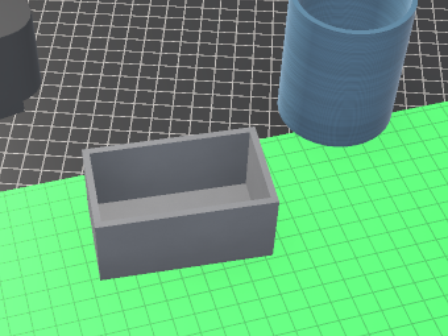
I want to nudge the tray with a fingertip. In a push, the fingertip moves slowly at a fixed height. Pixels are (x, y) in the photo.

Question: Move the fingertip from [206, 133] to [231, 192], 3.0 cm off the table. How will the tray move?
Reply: It slides, and turns clockwise by about 35° (seen from above).
